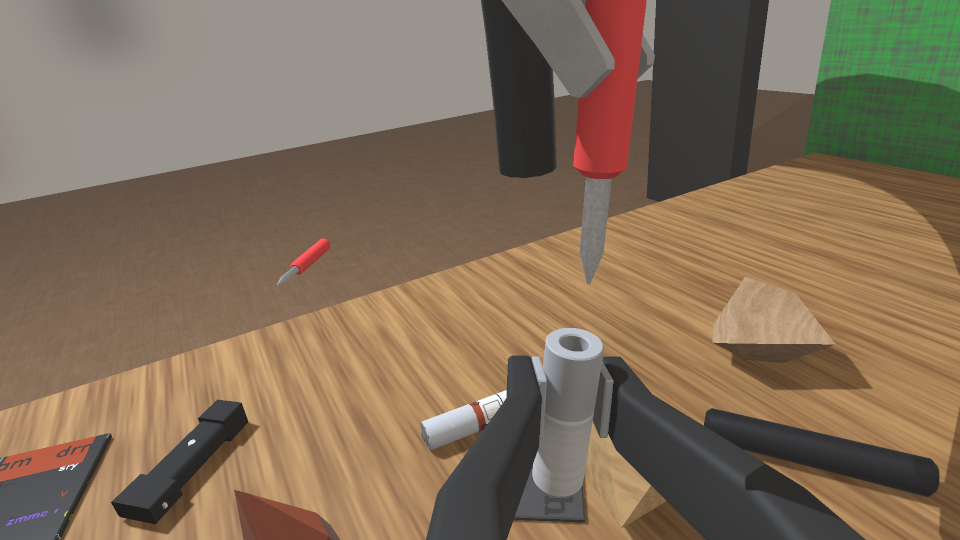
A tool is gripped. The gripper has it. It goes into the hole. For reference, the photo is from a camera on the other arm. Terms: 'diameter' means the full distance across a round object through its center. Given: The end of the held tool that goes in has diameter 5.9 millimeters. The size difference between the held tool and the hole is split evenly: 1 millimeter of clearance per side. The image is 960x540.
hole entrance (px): (574, 342)
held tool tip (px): (588, 283)
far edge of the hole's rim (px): (575, 334)
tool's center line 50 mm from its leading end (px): (608, 77)
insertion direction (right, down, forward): [-0.03, 0.90, 0.44]
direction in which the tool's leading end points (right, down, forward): [0.00, 0.90, 0.43]
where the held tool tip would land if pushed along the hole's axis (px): (580, 345)
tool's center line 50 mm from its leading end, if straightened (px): (616, 77)
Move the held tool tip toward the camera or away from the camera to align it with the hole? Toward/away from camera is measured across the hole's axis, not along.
away
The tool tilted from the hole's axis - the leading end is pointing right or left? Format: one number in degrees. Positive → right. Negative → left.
2
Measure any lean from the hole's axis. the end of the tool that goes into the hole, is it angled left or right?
right
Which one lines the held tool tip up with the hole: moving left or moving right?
left
